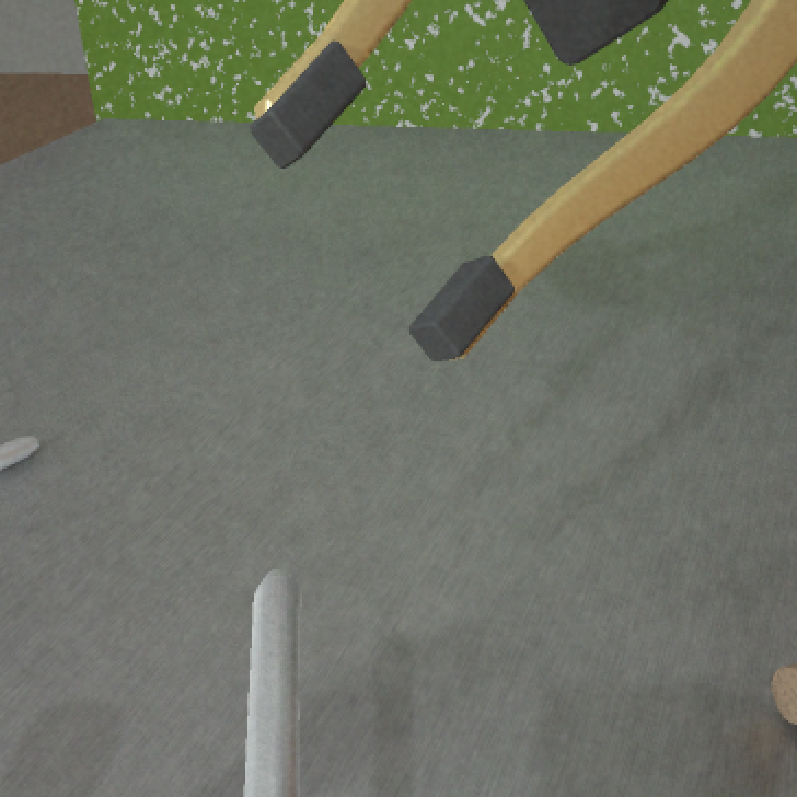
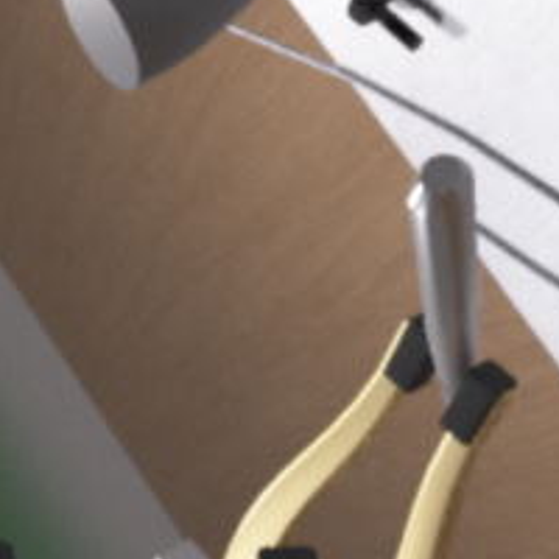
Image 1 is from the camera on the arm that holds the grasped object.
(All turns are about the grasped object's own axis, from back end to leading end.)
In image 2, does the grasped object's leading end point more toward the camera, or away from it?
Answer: Toward
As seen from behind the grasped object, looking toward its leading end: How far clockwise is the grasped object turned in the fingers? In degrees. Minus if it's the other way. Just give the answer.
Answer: 22
